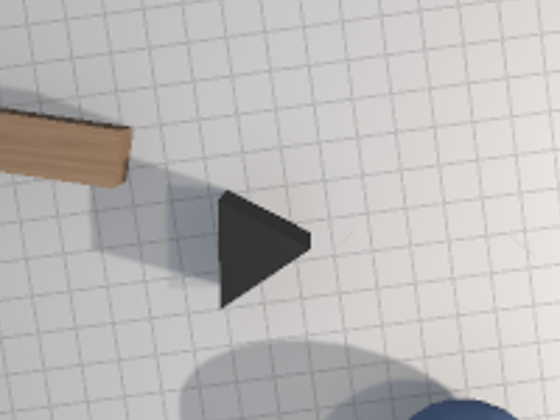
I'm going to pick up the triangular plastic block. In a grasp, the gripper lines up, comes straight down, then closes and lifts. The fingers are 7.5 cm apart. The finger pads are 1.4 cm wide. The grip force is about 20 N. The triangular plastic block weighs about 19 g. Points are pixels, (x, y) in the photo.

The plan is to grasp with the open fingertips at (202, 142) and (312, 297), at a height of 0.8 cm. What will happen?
It's held firmly, and lifts cleanly.
